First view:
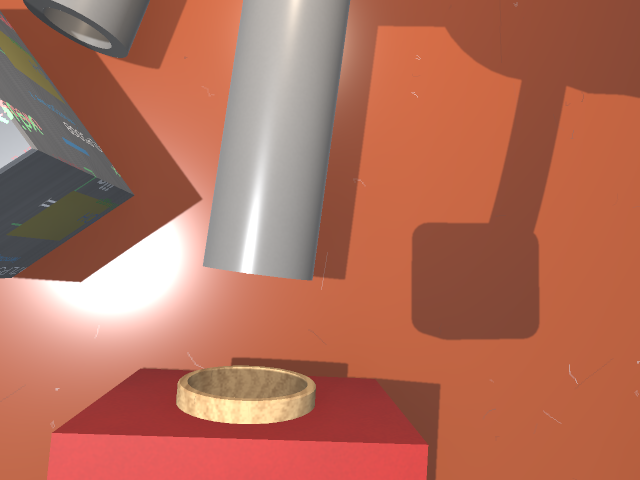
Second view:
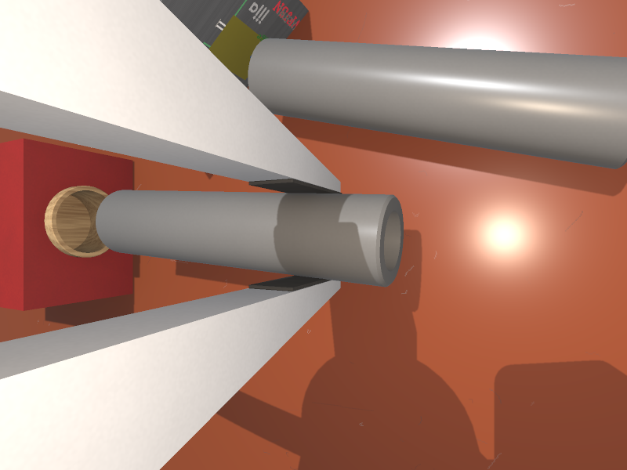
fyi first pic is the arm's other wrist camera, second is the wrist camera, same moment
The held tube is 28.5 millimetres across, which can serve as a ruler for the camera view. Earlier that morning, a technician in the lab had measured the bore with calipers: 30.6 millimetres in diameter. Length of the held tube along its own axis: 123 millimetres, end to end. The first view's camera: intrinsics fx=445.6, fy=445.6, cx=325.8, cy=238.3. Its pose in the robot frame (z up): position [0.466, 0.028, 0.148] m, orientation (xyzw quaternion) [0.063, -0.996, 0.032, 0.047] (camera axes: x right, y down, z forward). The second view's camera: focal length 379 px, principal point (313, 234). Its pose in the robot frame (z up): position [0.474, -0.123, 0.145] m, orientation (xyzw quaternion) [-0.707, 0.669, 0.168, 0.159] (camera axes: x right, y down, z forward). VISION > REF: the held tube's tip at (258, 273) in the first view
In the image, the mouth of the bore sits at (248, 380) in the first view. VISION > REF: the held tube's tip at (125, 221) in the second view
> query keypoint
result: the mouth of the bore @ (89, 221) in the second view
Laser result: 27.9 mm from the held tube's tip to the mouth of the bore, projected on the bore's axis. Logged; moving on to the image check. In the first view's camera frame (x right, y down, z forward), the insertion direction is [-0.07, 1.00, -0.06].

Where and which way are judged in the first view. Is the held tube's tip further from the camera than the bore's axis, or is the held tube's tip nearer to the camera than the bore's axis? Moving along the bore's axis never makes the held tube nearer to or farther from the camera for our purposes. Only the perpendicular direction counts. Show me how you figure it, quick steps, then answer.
The first view: tip at (258, 273), bore at (248, 380)
The second view: tip at (125, 221), bore at (89, 221)
Let g be the gap along the axis, d the offset away from the first view's camera, and s the offset to the right in the first view
s ≈ 0.4 mm
In the first view it looks 26.9 mm out along the axis: 0.97 g + 0.25 d = 26.9
In the second view it looks 14.4 mm out along the axis: 0.54 g + 0.84 d = 14.4
Solving: g = 27.9 mm, d = -0.8 mm
Final answer: nearer

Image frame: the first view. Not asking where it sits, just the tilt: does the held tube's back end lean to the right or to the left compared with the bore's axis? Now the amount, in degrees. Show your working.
Tip at (258, 273)
50 mm back along its center line: (285, 88)
If it were straight, that would be at (273, 87)
The difference has a component of 12.2 px to the right
At about 3.75 px/mm, that's 12.2 / 3.75 = 3.3 mm
Its back end leans asin(3.3 / 50) = 4° that way, so its tip points to the left
Final answer: right, 4°

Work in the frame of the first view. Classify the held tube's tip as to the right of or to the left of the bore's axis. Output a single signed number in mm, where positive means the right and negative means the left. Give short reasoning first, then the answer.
Tip at (258, 273), bore at (248, 380)
Gap along the axis ≈ 27.9 mm
Pushed straight in, it lands at (250, 381)
Its miss has a component of 1.4 px to the right
Scale that way ≈ 3.91 px/mm
Offset = 1.4 / 3.91 = 0.4 mm
Final answer: 0.4
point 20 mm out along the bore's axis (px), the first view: (254, 303)
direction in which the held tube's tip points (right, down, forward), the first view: [-0.13, 0.99, -0.07]
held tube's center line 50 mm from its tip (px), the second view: (210, 227)
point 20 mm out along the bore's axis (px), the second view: (115, 221)
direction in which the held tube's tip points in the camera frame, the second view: [-0.89, -0.06, 0.45]
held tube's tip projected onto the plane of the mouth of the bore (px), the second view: (87, 222)

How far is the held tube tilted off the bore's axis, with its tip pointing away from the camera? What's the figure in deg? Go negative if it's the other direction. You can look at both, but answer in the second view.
0
